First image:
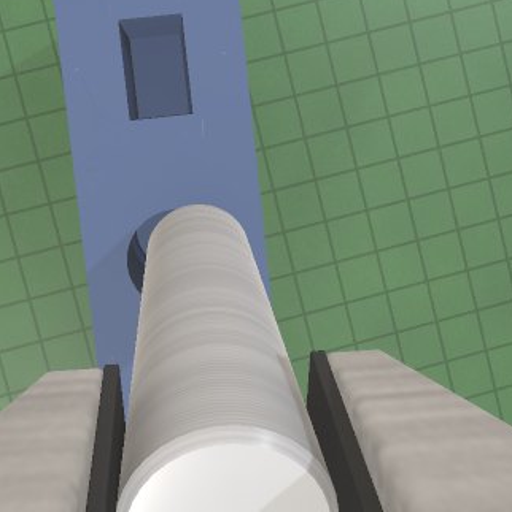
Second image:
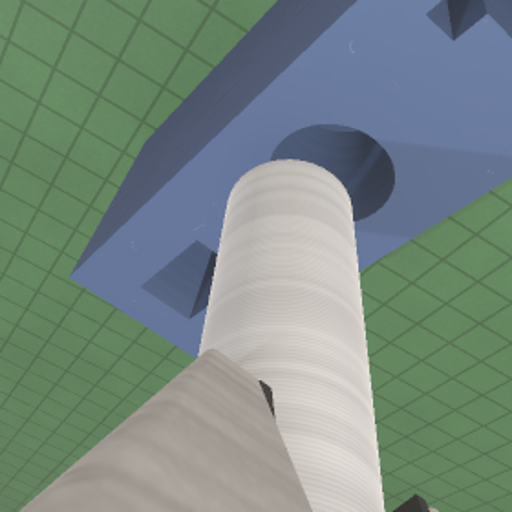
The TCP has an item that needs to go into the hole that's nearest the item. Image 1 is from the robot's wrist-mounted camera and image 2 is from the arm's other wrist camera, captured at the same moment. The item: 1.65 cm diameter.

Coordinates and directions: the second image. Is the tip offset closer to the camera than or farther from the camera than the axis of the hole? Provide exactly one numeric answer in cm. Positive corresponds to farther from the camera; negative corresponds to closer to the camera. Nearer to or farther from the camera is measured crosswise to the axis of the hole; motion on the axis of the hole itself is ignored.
0.05
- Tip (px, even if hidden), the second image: [289, 209]
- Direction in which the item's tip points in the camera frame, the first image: [-0.05, -0.19, 0.98]
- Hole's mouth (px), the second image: [330, 176]
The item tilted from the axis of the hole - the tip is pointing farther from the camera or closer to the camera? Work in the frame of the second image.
Farther
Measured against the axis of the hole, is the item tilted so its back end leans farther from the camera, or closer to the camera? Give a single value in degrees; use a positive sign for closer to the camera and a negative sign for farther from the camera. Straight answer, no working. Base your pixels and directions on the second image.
7
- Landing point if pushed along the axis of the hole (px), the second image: [296, 173]
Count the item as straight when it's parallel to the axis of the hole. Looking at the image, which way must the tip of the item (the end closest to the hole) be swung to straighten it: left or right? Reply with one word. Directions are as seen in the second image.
right
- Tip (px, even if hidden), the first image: [198, 250]
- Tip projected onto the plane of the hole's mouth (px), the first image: [196, 239]
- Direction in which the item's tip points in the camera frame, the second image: [0.07, -0.52, 0.85]
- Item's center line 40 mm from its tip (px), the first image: [217, 431]
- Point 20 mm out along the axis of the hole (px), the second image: [315, 282]
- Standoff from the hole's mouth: 0.79 cm
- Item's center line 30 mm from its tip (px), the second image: [281, 399]
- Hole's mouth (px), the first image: [177, 259]
